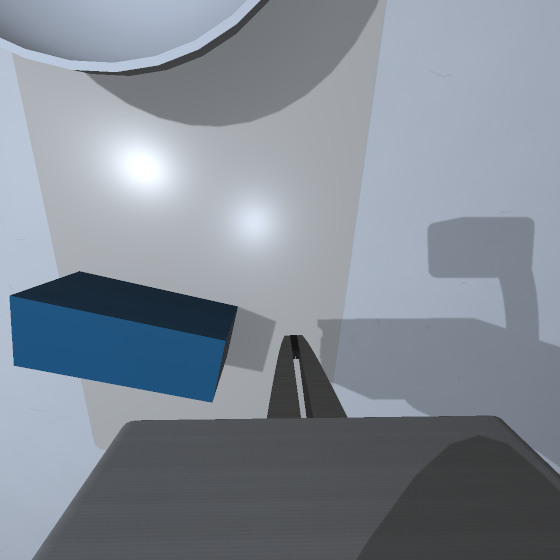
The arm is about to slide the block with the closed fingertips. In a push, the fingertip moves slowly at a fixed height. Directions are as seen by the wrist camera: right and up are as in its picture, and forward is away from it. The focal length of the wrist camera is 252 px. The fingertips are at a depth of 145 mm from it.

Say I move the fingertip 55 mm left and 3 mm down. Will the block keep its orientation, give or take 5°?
Yes

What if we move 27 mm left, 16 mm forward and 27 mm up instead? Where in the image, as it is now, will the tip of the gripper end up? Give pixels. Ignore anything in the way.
[250, 289]

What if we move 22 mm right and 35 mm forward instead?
[321, 327]
